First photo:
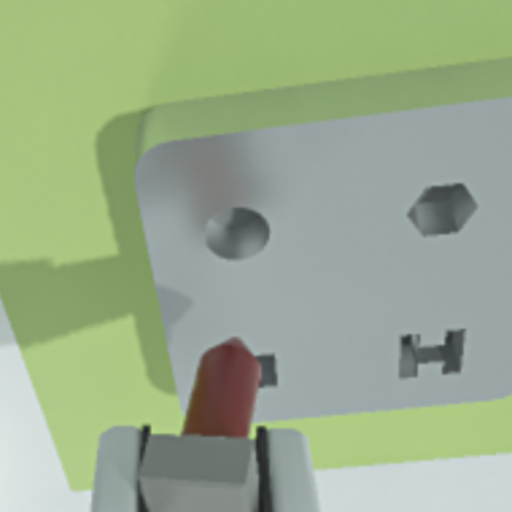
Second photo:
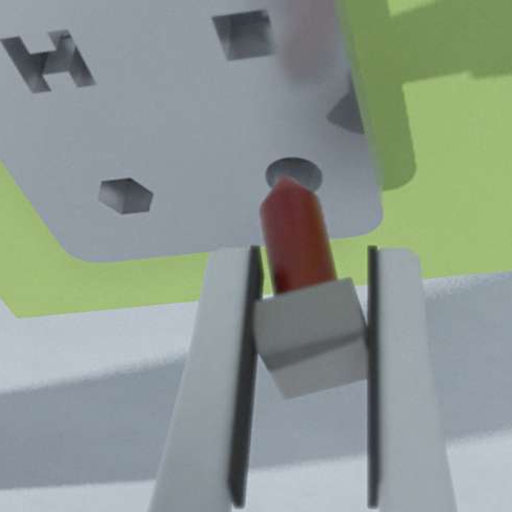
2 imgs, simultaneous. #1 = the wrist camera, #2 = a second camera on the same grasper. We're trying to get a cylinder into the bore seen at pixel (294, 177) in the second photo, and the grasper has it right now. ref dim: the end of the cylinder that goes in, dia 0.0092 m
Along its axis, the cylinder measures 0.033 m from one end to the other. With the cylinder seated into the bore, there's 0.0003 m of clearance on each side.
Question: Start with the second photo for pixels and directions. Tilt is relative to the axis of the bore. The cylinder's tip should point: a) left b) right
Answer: b
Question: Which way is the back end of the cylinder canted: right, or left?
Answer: It's canted right.
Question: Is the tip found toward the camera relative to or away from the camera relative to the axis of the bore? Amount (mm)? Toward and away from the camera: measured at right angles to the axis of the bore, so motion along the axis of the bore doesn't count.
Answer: Toward, 11.0 mm
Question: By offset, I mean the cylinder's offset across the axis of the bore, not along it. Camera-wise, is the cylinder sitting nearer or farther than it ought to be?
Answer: nearer
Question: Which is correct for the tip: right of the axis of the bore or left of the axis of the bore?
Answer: Left
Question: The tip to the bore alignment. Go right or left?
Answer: Right
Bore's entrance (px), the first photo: (236, 234)
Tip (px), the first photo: (235, 342)
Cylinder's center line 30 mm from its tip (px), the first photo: (200, 501)
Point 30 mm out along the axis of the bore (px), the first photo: (247, 385)
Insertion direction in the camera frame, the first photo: [0.00, -0.77, 0.64]
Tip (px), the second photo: (284, 181)
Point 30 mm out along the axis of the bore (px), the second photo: (284, 328)
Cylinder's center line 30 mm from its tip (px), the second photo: (318, 350)
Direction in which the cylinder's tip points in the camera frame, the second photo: [-0.20, -0.81, 0.55]
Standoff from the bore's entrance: 11.1 mm
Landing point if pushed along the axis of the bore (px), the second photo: (288, 128)
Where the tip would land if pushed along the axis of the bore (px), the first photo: (232, 291)
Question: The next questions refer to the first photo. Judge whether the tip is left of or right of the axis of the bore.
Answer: Left
